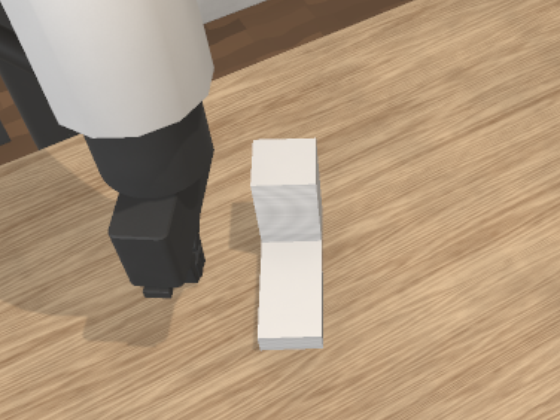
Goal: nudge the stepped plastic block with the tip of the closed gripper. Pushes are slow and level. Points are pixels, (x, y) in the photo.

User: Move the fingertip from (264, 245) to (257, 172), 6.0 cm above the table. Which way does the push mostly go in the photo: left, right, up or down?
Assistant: up

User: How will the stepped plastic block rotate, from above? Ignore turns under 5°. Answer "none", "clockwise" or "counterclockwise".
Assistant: clockwise
